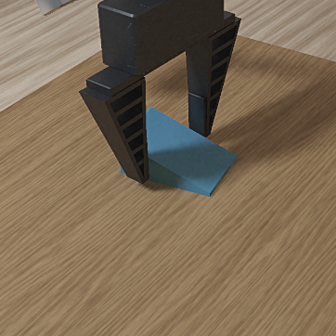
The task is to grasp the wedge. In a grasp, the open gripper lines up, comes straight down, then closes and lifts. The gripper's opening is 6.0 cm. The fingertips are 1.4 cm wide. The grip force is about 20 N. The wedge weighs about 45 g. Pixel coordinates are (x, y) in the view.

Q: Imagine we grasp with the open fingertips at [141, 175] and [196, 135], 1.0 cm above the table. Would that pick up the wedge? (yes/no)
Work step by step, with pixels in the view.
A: Way in: clear.
The fingers overlap it by 1.3 cm from their tips.
Width at the pads: 5.1 cm
Once gripped, the pads press on it about 10° from head-on.
Weight: about 45 g
Center of mass: [167, 152], 0.4 cm horizontally from the middle of where it's gripped
The pads can hold that.
Answer: yes
